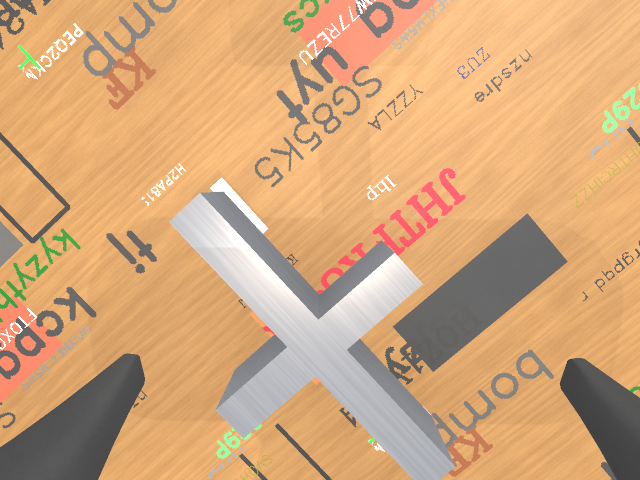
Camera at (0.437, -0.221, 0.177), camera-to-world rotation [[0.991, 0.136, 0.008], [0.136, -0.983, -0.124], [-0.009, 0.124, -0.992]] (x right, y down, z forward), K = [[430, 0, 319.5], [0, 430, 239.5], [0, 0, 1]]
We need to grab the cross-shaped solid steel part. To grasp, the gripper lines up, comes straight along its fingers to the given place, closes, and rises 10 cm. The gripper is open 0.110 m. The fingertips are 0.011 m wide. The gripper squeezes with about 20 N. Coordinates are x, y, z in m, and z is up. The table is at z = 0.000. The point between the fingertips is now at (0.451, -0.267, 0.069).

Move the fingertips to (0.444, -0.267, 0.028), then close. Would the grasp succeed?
Yes.
